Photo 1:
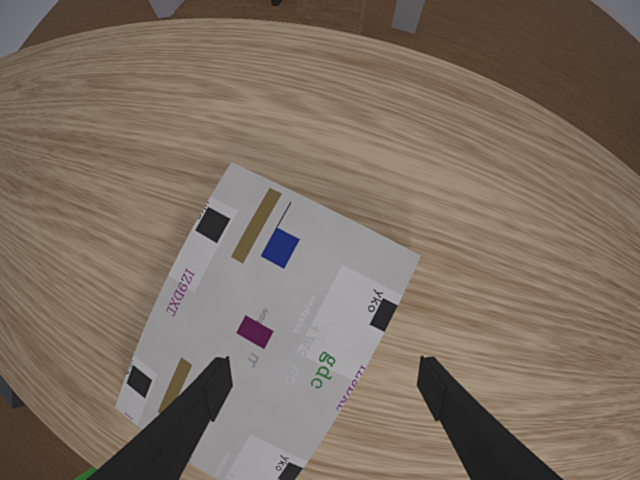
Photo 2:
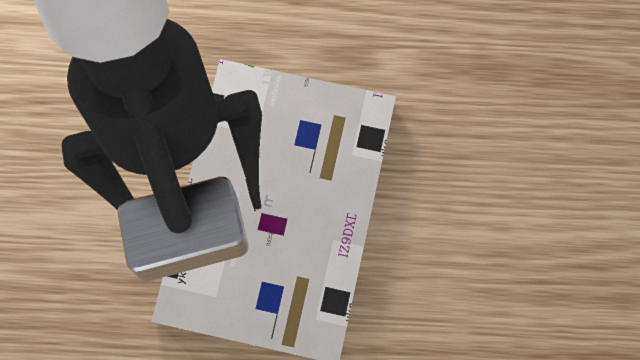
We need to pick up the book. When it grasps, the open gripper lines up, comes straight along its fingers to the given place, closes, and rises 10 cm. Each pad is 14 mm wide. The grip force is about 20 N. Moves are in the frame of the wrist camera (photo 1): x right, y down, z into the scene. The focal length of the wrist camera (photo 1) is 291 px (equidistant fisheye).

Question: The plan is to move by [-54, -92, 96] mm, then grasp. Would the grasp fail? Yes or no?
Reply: Yes

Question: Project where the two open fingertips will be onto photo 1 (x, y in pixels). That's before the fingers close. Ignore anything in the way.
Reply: [199, 182] and [295, 178]

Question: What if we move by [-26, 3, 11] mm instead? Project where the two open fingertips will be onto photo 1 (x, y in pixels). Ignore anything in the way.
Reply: [183, 360] and [348, 369]

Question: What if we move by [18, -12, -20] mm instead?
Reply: [266, 369] and [490, 357]

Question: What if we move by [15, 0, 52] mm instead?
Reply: [286, 332] and [415, 329]

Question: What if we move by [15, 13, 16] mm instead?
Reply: [276, 383] and [434, 377]
